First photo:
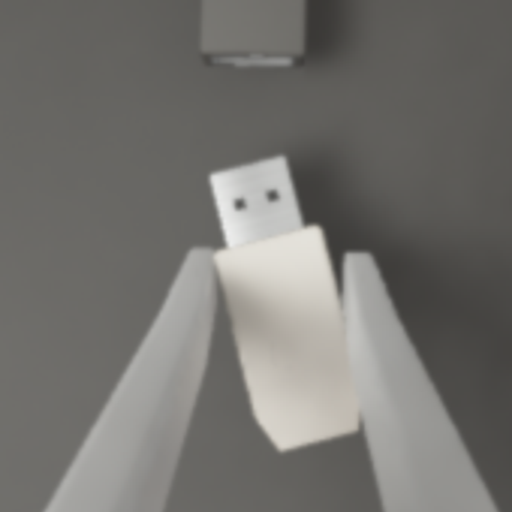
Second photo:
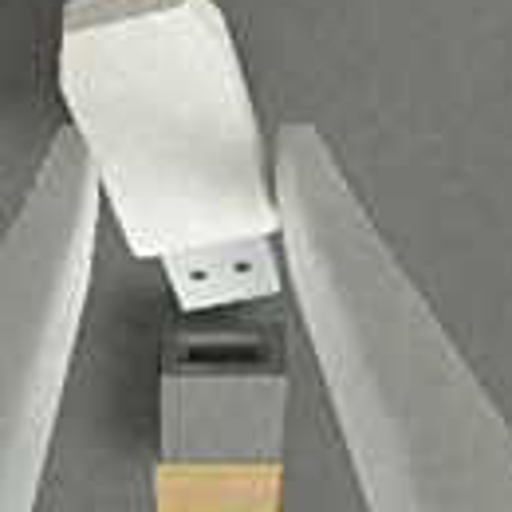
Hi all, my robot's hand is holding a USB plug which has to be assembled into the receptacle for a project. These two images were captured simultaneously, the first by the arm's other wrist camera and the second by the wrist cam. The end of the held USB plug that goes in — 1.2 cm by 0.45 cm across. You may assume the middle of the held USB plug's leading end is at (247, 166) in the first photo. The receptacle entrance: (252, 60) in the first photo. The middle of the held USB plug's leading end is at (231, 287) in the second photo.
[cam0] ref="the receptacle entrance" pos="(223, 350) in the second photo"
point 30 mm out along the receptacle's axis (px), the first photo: (247, 242)
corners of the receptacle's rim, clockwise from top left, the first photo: (214, 56), (290, 58), (290, 64), (215, 63)
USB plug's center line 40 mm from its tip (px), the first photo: (311, 412)
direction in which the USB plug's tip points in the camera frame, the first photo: [-0.25, -0.97, 0.05]
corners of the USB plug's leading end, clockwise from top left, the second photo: (183, 283), (278, 264), (280, 292), (183, 311)
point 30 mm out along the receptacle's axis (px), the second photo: (231, 188)
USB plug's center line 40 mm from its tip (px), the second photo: (135, 35)
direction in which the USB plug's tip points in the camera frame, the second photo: [0.28, 0.70, 0.66]
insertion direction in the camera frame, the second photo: [0.00, 0.73, 0.69]
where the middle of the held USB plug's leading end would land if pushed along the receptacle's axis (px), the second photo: (225, 381)
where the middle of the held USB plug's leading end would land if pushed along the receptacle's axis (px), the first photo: (250, 53)
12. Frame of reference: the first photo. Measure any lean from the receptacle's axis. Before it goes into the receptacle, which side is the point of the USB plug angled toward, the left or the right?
It's angled toward the left.
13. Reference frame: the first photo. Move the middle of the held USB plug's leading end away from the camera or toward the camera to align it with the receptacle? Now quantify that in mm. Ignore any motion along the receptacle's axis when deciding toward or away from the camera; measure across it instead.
away, 5 mm
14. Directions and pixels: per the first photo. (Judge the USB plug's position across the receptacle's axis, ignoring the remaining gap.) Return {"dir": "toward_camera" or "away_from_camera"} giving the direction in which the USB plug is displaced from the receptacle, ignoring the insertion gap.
{"dir": "toward_camera"}
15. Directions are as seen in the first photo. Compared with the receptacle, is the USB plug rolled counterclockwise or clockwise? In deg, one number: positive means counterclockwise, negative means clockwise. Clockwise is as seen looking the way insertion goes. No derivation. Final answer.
1
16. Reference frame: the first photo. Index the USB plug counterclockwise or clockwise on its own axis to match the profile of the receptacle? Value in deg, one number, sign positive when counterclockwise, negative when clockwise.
-1
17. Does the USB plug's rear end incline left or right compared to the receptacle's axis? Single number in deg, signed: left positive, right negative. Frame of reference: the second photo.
16
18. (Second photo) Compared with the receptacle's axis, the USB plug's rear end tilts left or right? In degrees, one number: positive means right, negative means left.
-16
